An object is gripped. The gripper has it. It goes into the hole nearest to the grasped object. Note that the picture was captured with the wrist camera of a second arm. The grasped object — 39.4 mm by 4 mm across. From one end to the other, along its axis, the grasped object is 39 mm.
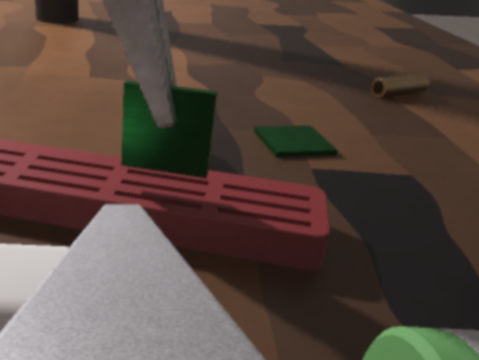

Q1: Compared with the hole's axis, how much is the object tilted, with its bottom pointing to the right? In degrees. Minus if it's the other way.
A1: 0
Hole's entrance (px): (162, 187)
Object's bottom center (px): (163, 170)
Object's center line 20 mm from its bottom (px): (167, 129)
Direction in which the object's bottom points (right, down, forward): [-0.04, 0.87, 0.49]
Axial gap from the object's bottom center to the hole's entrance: 9.0 mm
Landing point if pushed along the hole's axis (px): (162, 187)
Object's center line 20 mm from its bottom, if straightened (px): (167, 129)
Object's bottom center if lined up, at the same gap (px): (163, 170)
